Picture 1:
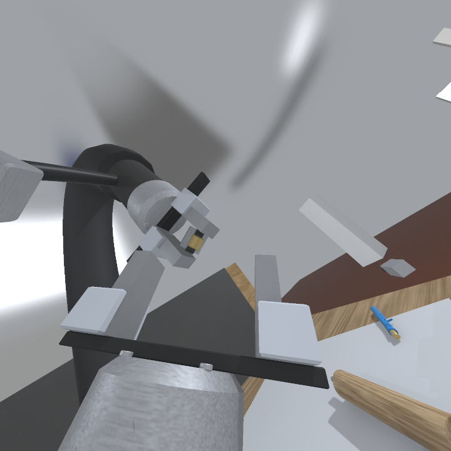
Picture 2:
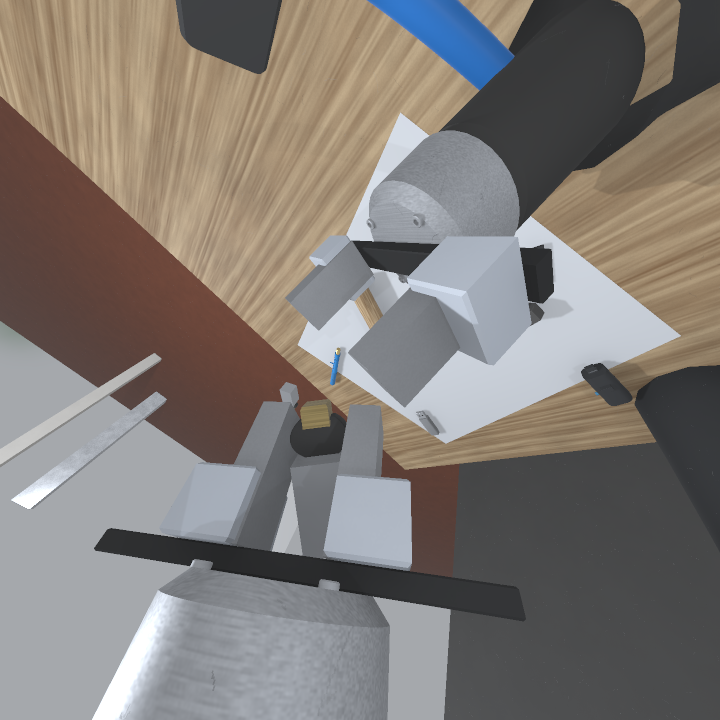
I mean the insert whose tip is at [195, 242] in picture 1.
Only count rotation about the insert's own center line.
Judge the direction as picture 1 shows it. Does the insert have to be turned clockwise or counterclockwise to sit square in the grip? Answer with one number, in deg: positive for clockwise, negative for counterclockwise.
+10
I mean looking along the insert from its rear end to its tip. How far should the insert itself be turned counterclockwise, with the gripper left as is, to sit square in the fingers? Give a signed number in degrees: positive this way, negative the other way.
+10
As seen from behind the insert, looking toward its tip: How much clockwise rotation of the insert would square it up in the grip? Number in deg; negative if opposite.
-10
